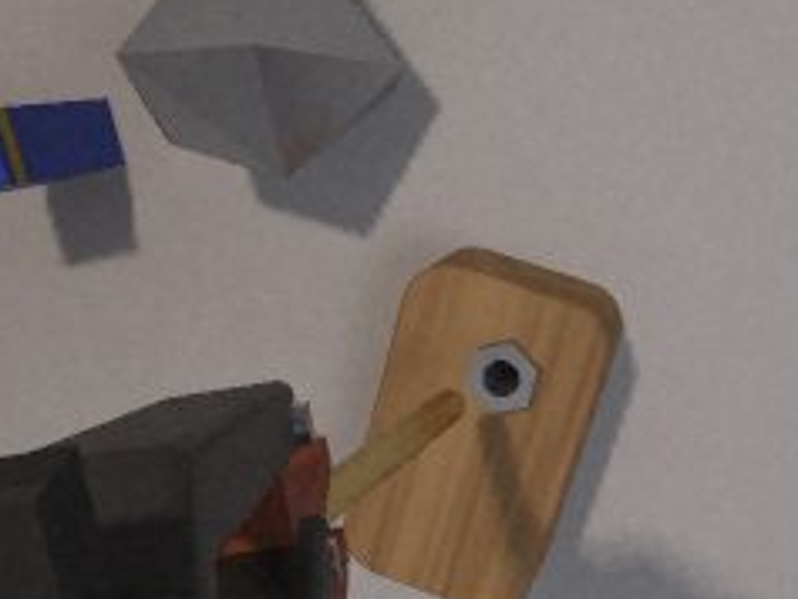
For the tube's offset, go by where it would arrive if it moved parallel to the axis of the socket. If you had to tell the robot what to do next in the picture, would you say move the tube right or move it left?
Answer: I'd say move it right.
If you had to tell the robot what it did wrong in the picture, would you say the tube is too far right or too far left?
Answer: I'd say it's too far left.
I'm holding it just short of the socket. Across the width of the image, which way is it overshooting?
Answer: To the left.
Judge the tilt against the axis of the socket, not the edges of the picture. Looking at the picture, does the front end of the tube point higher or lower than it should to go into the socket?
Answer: lower
